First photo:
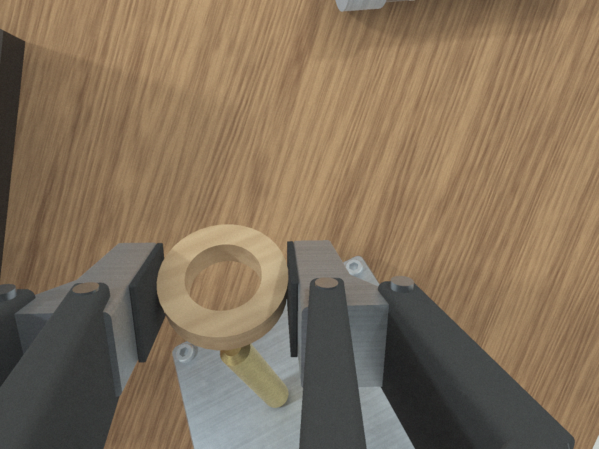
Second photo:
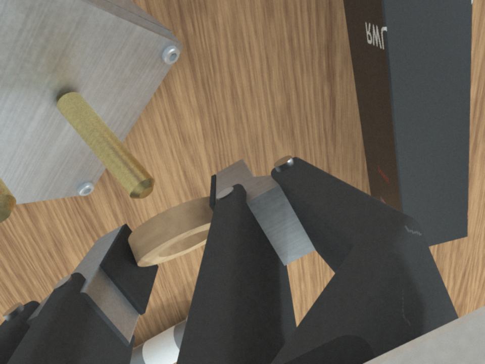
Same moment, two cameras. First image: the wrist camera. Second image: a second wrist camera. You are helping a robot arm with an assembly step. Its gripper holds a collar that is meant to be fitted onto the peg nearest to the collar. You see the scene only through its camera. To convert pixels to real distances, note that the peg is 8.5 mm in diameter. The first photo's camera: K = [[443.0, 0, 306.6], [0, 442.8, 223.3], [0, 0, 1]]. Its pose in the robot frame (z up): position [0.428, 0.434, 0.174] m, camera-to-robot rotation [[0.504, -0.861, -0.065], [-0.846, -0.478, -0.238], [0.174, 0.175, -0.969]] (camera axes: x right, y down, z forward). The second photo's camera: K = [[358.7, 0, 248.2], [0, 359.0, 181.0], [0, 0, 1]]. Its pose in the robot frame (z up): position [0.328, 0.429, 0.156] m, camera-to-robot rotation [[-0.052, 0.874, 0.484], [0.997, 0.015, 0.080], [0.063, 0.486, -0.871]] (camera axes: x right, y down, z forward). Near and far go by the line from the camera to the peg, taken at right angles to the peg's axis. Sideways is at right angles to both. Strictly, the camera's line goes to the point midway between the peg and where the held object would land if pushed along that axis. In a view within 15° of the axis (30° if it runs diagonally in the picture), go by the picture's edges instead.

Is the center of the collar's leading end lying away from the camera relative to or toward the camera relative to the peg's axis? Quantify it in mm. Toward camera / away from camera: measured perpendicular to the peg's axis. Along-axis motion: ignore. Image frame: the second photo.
away, 11.4 mm
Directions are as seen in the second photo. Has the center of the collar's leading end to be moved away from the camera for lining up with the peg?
no
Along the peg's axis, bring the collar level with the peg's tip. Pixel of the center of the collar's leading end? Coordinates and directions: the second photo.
(160, 200)
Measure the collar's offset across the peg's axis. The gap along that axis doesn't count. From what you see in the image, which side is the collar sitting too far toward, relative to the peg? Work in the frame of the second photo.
The right
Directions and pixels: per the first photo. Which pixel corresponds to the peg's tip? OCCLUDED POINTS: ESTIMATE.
(232, 347)
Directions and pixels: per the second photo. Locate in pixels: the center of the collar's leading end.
(177, 220)
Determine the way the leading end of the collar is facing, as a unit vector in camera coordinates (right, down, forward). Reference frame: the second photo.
[-0.44, -0.86, 0.26]
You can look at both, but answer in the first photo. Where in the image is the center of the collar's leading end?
(226, 291)
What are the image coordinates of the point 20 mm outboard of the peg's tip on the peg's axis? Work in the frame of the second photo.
(189, 243)
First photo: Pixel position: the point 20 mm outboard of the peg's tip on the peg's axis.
(201, 313)
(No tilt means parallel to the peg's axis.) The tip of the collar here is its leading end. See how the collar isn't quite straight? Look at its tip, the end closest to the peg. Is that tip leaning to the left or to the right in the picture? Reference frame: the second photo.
Right
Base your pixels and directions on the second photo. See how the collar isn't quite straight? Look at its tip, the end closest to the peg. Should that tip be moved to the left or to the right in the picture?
Left
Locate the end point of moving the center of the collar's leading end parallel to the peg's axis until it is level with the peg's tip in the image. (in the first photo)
(238, 307)
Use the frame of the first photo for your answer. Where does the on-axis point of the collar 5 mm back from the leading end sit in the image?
(224, 282)
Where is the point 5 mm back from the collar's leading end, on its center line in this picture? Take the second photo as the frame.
(183, 234)
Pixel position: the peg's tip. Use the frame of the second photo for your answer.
(146, 192)
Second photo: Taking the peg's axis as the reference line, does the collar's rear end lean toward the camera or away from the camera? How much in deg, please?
away, 3°
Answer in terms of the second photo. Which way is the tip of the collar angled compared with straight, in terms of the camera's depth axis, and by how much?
Toward the camera, 3°
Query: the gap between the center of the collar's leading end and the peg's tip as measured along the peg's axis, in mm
9.0 mm
